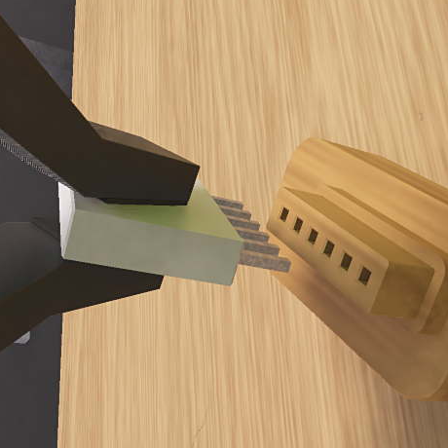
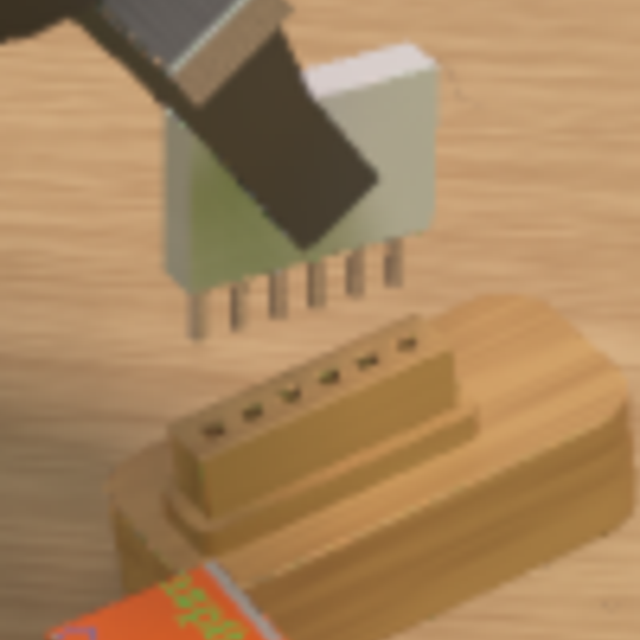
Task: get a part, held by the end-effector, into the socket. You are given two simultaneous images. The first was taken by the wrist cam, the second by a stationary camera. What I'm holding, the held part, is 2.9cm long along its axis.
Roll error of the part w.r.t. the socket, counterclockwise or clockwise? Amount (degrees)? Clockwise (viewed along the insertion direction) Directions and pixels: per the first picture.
0°

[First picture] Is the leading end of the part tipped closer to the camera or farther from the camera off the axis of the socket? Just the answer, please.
Closer

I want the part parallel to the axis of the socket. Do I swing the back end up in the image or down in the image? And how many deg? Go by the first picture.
Down, 1°
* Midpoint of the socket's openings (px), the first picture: (319, 242)
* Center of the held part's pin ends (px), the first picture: (262, 233)
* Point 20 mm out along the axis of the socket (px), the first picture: (205, 220)
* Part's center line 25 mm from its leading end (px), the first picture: (91, 199)
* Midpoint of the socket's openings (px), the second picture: (310, 385)
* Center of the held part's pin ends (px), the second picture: (297, 311)
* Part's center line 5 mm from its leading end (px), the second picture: (297, 272)
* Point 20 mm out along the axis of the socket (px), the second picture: (290, 244)
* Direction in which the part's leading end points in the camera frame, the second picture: [-0.02, 0.78, 0.62]
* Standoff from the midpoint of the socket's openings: 10.6 mm
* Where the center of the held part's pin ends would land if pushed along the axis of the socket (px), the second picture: (307, 385)
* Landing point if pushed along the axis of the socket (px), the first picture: (319, 244)
